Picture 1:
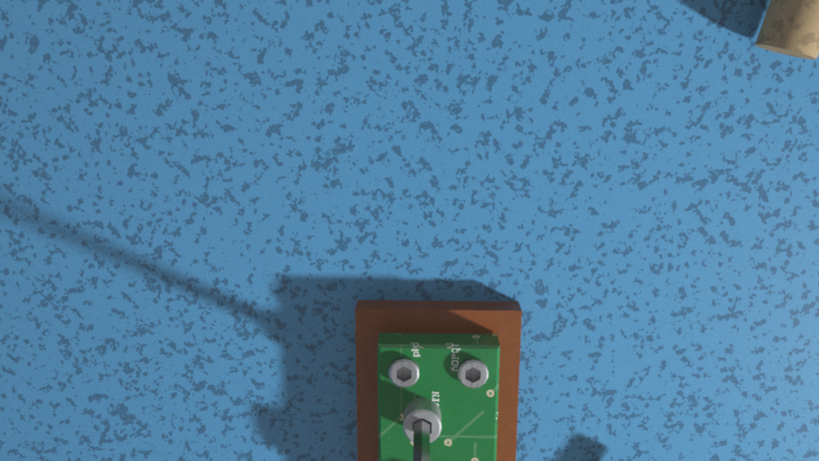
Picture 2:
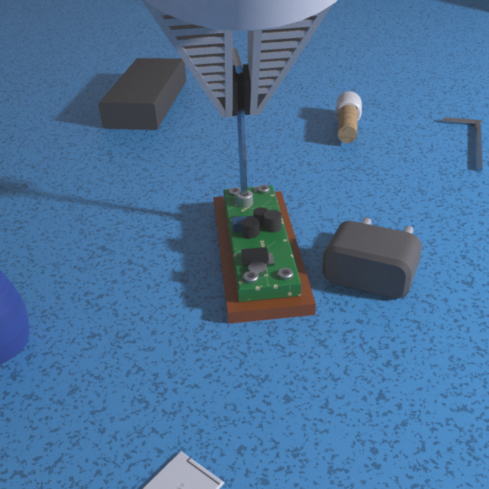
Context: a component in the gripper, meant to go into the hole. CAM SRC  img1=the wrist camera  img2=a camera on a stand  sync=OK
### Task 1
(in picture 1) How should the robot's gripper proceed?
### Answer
It's lined up and straight, so guide it straight in.
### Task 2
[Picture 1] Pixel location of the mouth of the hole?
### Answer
(422, 428)
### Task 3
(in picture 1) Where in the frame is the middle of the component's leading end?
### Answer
(421, 427)
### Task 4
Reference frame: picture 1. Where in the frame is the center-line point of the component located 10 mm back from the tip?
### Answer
(421, 453)
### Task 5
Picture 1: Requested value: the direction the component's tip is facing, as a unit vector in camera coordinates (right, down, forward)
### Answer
[0.03, -0.24, 0.97]
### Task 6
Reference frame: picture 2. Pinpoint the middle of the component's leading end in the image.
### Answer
(244, 193)
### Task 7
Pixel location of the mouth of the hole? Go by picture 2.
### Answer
(244, 193)
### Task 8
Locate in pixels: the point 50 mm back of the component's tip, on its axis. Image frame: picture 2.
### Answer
(239, 92)
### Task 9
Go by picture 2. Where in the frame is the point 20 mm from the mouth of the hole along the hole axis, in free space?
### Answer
(242, 155)
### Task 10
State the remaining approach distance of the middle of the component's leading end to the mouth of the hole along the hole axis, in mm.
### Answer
0.2 mm
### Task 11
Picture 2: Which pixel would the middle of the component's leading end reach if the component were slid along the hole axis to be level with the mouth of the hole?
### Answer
(244, 193)
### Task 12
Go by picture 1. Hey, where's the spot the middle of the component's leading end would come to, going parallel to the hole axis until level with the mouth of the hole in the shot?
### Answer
(421, 427)
